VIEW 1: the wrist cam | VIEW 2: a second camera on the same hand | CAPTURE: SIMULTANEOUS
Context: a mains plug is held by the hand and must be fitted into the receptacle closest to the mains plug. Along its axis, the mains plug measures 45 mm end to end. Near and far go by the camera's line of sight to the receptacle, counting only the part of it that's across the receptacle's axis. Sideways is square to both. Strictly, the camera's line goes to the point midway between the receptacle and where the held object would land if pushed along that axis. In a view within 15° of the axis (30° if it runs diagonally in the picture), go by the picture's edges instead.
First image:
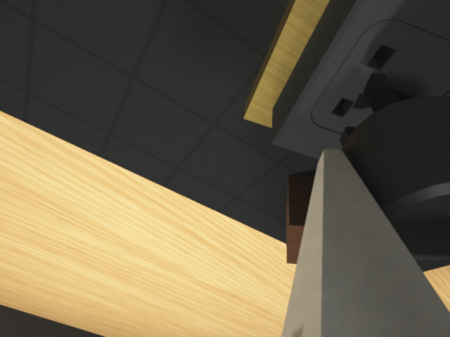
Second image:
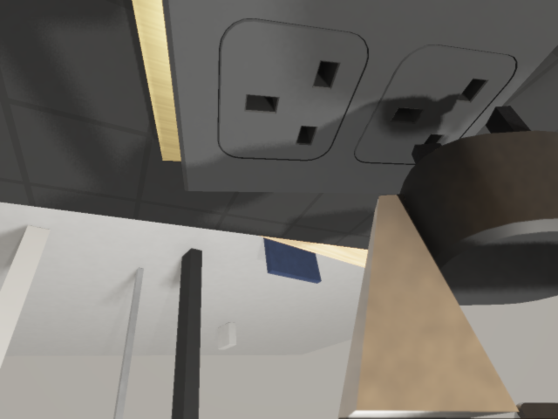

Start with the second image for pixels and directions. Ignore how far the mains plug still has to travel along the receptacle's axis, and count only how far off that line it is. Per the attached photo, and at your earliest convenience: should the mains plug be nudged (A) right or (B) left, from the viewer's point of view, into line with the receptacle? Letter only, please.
B
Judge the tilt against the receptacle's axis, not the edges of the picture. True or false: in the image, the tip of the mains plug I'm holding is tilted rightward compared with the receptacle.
True
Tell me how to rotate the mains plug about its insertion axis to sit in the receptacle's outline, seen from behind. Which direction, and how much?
Clockwise, 15 degrees
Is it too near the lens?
No
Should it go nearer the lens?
Yes
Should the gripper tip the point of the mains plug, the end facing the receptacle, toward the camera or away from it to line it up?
Toward the camera
